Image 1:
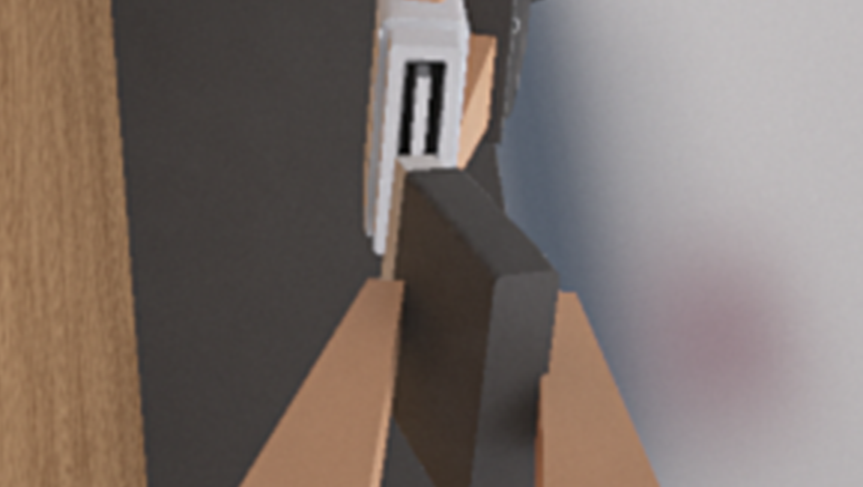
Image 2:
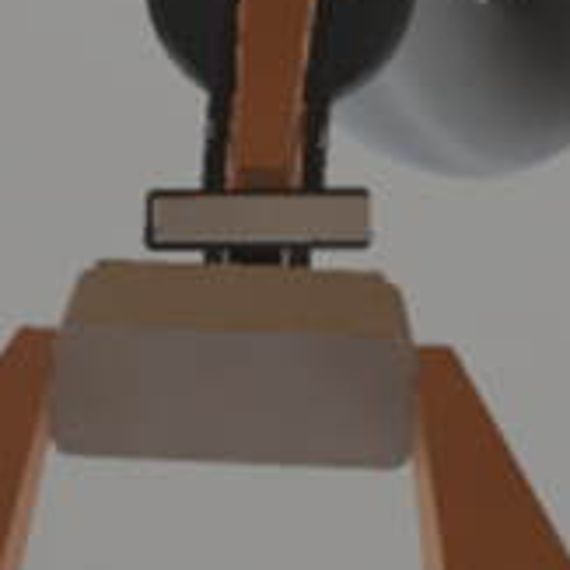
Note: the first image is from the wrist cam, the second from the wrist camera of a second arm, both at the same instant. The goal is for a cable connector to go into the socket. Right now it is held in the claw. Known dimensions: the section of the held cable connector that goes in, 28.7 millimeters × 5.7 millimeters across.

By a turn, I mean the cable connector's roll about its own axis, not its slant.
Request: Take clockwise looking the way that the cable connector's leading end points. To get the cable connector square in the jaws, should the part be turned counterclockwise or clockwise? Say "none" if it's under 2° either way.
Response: Counterclockwise
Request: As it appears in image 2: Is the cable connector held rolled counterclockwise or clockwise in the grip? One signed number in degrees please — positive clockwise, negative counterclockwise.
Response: -3
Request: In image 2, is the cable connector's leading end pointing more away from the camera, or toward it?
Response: Toward
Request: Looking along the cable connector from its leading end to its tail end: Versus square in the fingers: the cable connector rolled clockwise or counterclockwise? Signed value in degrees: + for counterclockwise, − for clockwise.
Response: 3
